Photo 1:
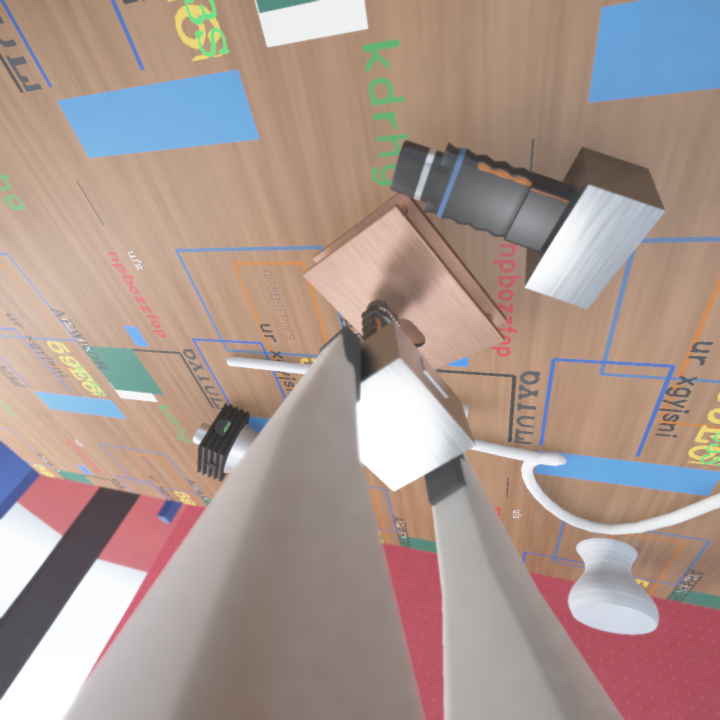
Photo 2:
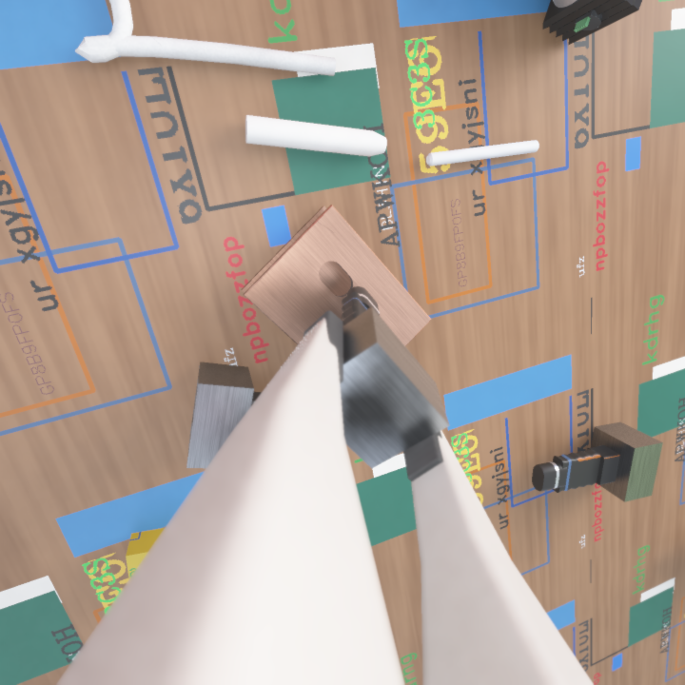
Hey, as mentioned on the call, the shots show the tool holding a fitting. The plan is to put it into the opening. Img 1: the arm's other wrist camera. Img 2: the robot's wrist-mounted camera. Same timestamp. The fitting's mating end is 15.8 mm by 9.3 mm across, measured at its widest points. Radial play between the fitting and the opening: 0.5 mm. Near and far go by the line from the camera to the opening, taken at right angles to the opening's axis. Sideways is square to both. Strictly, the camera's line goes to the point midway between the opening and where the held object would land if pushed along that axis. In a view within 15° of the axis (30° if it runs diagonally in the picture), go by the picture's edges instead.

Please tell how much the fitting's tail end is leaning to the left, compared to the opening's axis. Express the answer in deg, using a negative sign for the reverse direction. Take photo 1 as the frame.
-12
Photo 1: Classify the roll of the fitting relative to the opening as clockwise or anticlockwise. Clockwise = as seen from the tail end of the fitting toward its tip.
clockwise
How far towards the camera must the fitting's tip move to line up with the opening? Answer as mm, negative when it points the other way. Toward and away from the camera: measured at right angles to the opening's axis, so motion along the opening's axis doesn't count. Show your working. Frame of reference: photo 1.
Photo 1: tip at x=382, y=315, opening at x=408, y=333
Photo 2: tip at x=362, y=301, opening at x=336, y=279
Let g be the gap along the axis, d the offset away from photo 1's camera, and s the offset to the right in photo 1
s ≈ -12.2 mm
In photo 1 it looks -3.9 mm out along the axis: 0.67 g + 0.74 d + 0.04 s = -3.9
In photo 2 it looks 4.0 mm across the axis (down is positive): -0.97 d + 0.24 s = 4.0
Solving: g = 2.8 mm, d = -7.1 mm
=> -7.1
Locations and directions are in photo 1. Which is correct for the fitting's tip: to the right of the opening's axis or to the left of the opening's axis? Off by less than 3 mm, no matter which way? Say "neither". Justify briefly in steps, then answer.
Tip at x=382, y=315, opening at x=408, y=333
Gap along the axis ≈ 2.7 mm
Pushed straight in, it lands at x=384, y=311
Its miss has a component of 30.0 px to the left
Scale that way ≈ 2.45 px/mm
Offset = 30.0 / 2.45 = 12.2 mm
=> left
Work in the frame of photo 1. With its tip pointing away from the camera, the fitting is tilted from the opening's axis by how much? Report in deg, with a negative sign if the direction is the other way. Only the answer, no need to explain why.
18
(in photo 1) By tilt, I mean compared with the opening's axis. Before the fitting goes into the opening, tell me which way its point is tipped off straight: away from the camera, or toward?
Away
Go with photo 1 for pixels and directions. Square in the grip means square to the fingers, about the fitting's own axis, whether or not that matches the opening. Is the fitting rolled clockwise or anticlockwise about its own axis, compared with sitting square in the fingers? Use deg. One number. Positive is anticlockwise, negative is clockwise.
-6
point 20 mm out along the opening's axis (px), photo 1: x=398, y=367
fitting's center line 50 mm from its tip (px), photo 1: x=391, y=385
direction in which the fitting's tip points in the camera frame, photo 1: [-0.01, -0.51, 0.86]
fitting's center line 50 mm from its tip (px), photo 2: x=369, y=368
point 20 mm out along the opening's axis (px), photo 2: x=350, y=285
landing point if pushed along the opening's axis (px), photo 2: x=360, y=300
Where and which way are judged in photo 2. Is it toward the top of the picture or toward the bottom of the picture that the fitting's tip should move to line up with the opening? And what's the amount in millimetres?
up, 3.6 mm
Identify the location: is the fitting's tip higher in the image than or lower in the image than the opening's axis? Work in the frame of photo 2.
lower
